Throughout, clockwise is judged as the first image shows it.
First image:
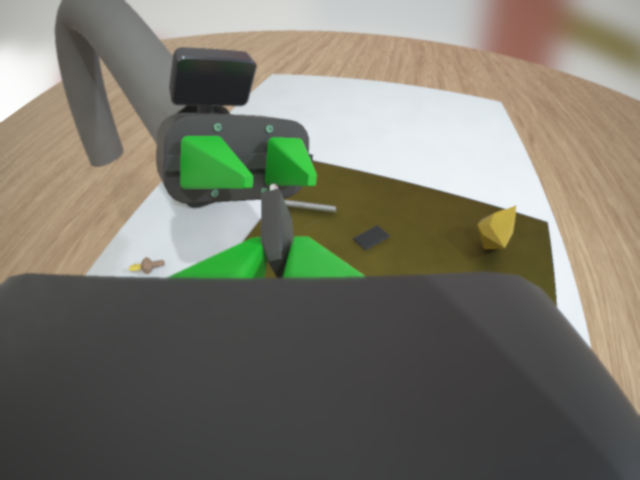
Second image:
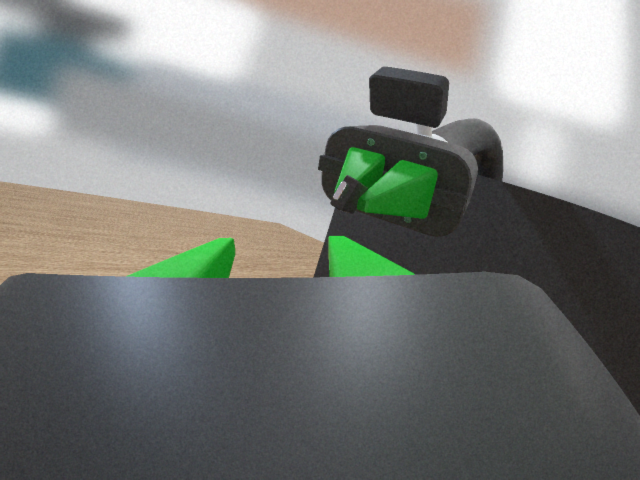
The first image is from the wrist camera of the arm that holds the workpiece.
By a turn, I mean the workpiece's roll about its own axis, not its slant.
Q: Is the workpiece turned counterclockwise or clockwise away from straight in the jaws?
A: counterclockwise
